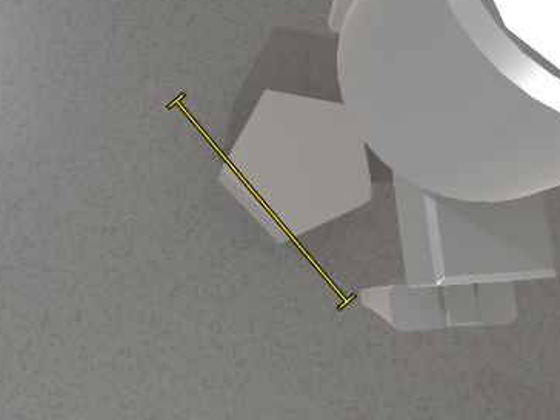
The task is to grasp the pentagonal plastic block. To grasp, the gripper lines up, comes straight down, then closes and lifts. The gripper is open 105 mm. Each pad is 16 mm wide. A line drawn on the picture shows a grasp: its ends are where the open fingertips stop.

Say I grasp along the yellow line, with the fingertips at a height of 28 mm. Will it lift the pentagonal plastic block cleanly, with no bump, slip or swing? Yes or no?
No
